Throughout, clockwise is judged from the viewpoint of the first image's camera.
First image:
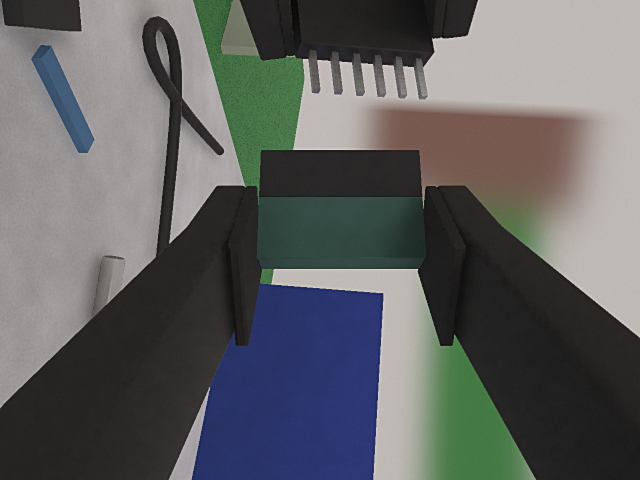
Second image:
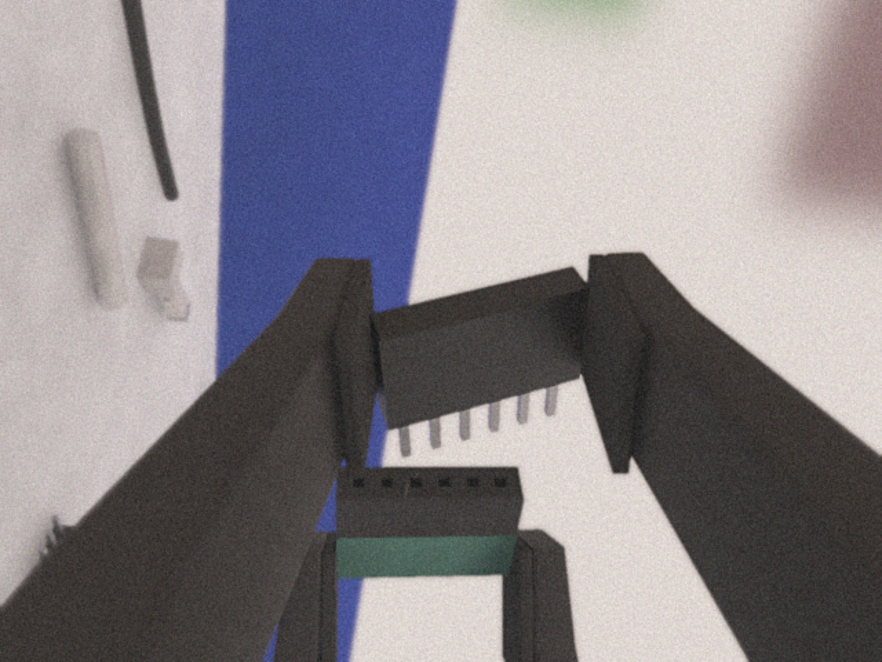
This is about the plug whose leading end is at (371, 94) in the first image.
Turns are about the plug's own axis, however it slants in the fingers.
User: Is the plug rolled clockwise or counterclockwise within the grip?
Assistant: Clockwise
